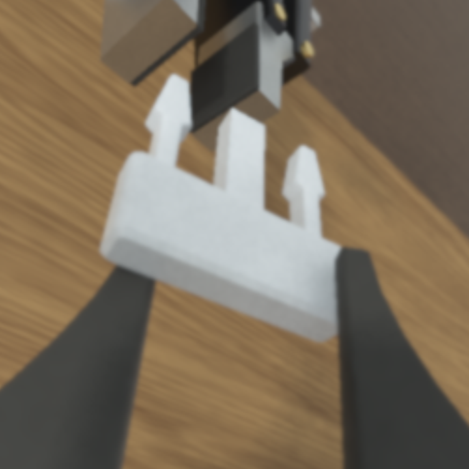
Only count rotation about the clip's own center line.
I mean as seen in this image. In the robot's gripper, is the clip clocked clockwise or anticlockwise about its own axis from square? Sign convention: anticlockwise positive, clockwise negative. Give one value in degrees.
-25.3
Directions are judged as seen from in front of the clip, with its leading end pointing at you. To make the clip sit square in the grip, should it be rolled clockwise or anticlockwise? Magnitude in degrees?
Clockwise, 25.3°
